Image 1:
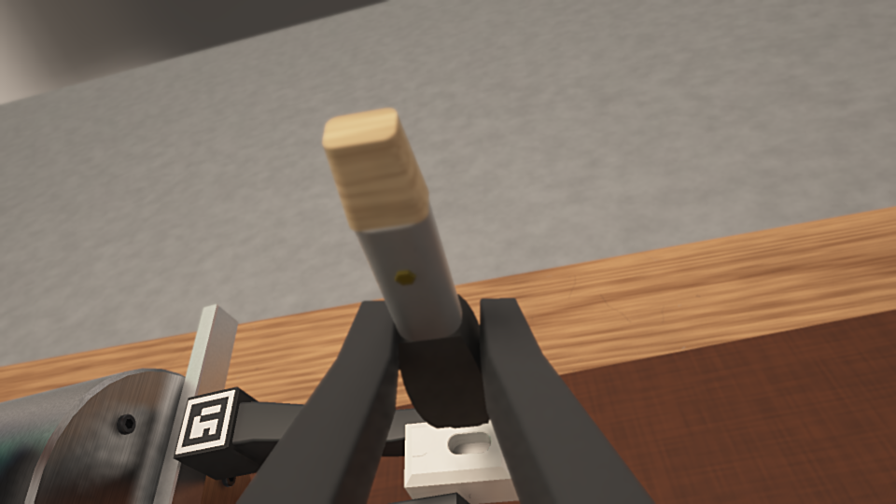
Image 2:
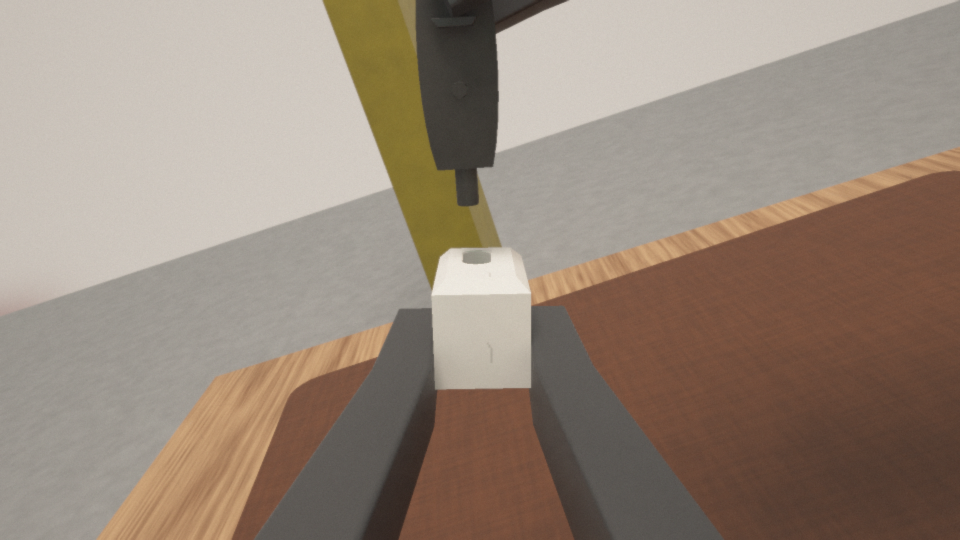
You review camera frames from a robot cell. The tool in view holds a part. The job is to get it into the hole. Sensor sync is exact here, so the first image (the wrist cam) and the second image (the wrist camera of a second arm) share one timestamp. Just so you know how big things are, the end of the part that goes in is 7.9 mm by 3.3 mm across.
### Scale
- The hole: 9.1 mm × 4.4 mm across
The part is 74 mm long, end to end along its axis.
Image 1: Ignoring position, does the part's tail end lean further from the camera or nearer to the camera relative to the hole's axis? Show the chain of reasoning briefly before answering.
Tip at [466, 420]
50 mm back along its center line: [408, 260]
If it were straight, that would be at [413, 272]
The difference has a component of 13.0 px further from the camera
At about 5.46 px/mm, that's 13.0 / 5.46 = 2.4 mm
Its tail end leans asin(2.4 / 50) = 3° that way, so its tip points nearer to the camera
Answer: Further
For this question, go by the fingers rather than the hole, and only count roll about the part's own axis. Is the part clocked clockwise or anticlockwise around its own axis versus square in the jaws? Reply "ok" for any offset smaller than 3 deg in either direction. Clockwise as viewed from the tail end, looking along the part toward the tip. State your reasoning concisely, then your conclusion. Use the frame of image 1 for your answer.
Across its tip, its midline runs from [447, 422] to [486, 418]
Square in the fingers, that would run from [447, 422] to [486, 418]
So it's rolled about 0°
Answer: ok
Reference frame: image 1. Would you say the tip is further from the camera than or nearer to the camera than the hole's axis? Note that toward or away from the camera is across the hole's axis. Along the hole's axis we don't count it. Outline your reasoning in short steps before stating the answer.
Image 1: tip at [466, 420], hole at [469, 442]
Image 2: tip at [468, 201], hole at [476, 256]
Let g be the gap along the axis, d the offset away from image 1's camera, and s the offset to the right in image 1
s ≈ 1.1 mm
In image 1 it looks 4.2 mm out along the axis: 0.4 g + 0.92 d - 0.01 s = 4.2
In image 2 it looks 8.6 mm out along the axis: 0.97 g - 0.07 d + 0.22 s = 8.6
Solving: g = 8.7 mm, d = 0.8 mm
Answer: Further
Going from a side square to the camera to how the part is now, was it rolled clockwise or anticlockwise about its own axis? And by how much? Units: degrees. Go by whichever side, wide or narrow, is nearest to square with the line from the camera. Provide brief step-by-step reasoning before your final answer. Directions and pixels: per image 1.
Across its tip, its midline runs from [447, 422] to [486, 418]
Square to the camera, that would run from [448, 427] to [485, 413]
So it's rolled about 16° clockwise
Answer: Clockwise, 16 deg
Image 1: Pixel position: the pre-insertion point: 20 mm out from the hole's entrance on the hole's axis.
[453, 401]
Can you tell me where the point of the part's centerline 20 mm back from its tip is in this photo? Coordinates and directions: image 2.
[459, 68]
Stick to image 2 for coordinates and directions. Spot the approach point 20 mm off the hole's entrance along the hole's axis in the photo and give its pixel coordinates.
[474, 127]
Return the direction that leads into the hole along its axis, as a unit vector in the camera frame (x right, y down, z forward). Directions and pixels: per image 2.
[0.02, 0.97, 0.25]
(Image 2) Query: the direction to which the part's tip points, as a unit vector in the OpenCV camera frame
[0.06, 0.96, 0.26]
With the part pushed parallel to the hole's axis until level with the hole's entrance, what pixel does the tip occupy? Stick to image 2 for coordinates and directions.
[469, 255]
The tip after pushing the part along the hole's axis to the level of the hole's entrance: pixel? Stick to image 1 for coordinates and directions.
[472, 437]
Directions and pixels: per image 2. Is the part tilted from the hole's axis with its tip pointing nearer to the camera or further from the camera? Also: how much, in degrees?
Further, 1 deg
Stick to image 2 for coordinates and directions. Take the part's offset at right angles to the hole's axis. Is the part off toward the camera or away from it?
away
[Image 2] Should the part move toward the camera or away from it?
toward
